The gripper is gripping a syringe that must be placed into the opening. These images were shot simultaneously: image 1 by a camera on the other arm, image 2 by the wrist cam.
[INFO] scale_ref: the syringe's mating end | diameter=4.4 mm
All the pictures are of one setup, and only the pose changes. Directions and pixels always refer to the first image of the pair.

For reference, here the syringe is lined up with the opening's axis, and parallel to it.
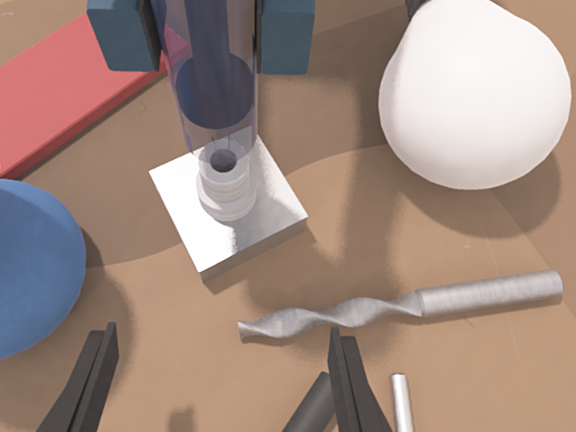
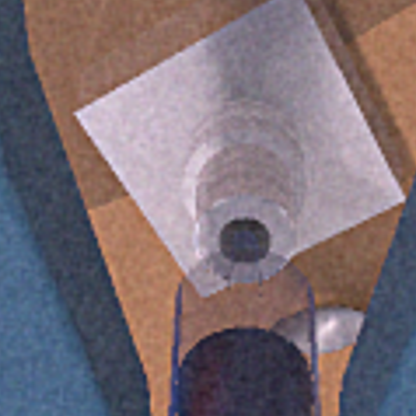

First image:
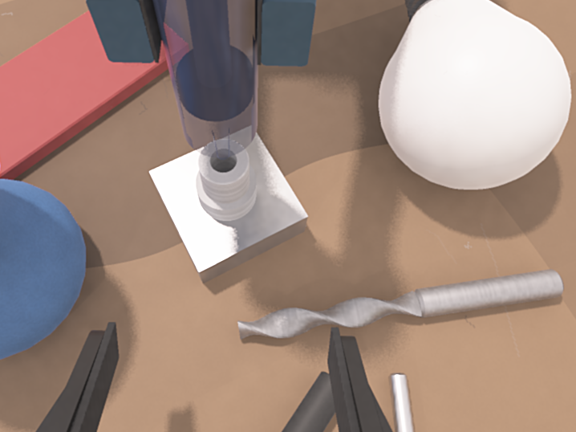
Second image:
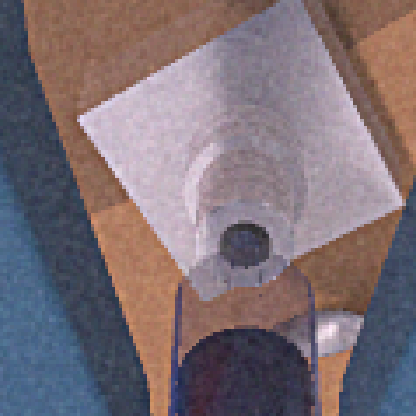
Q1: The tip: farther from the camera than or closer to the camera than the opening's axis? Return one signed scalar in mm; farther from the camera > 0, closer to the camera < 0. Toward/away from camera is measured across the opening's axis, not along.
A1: +1.3
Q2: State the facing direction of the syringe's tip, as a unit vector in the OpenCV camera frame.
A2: [0.00, 0.45, 0.89]

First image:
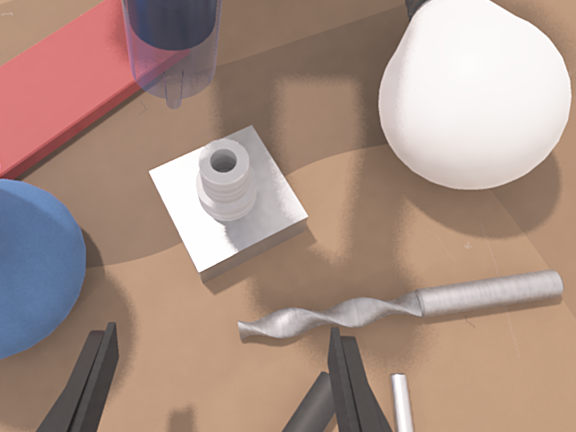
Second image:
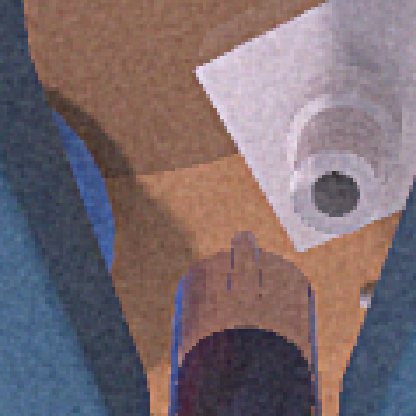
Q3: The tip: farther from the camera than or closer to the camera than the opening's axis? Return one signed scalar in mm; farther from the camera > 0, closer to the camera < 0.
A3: +6.8
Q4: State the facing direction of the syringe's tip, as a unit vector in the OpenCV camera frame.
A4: [-0.12, 0.45, 0.89]
